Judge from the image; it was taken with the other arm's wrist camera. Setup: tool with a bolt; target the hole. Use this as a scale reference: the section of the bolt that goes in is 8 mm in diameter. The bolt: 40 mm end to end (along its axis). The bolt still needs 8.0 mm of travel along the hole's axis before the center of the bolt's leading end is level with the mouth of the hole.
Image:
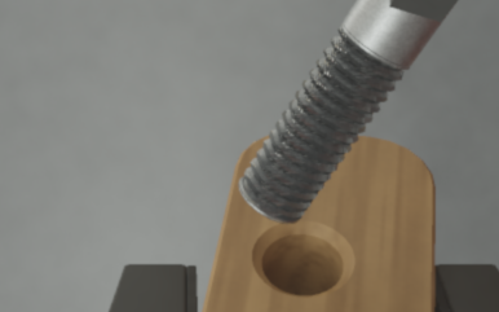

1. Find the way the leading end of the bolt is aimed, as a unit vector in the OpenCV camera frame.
[-0.46, 0.72, 0.52]
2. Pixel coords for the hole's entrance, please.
(303, 257)
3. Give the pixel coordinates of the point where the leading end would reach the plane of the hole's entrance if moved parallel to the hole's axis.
(265, 251)
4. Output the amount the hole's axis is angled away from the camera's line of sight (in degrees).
41 degrees
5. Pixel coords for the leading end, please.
(268, 201)
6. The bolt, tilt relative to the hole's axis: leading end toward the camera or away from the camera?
toward
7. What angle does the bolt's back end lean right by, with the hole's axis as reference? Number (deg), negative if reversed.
27
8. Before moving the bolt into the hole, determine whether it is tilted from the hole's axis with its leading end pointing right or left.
left
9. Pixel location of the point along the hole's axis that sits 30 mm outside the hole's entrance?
(327, 32)
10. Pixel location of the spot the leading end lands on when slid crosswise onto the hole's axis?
(308, 207)
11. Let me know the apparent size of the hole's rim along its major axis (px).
82 px
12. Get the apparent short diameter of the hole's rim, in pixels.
61 px
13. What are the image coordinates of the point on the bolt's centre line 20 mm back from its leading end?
(376, 44)
